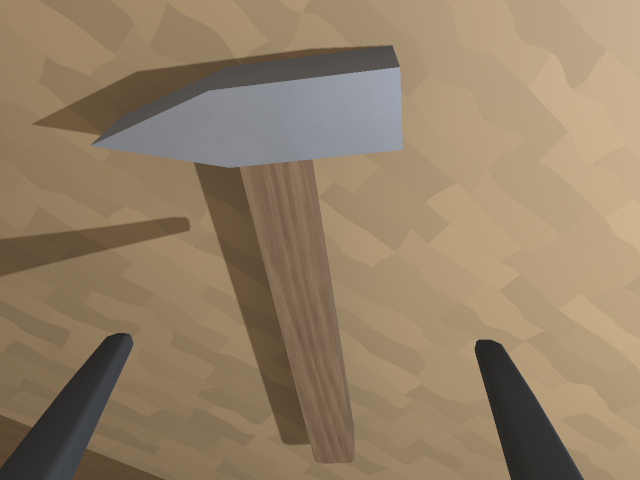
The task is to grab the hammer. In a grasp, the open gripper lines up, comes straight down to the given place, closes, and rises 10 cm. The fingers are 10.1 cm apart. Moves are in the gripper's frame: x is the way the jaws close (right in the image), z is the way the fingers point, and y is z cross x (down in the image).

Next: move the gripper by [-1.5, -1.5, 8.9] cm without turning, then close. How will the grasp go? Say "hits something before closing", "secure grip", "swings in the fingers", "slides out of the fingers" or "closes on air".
secure grip
